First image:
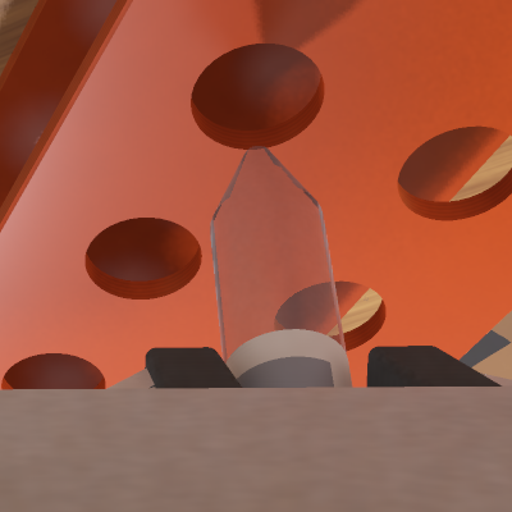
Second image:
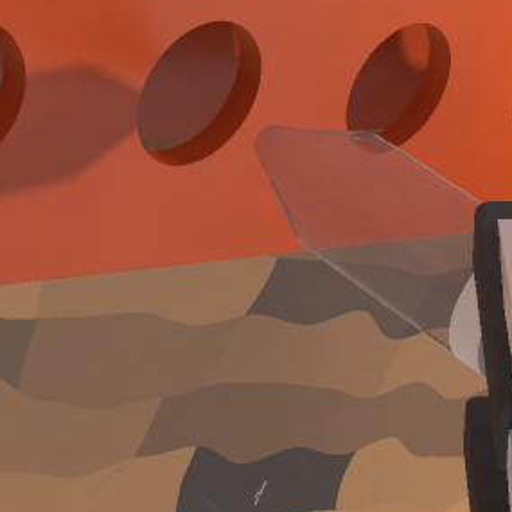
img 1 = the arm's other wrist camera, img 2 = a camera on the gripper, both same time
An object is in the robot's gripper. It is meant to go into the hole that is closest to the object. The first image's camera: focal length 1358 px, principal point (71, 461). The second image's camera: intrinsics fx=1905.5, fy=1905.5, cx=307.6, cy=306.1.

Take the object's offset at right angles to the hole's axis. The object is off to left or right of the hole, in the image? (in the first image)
Left
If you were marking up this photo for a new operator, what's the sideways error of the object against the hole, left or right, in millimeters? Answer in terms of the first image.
Left, 0.8 mm
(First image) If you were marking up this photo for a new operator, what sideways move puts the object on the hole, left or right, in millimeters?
Right, 0.8 mm
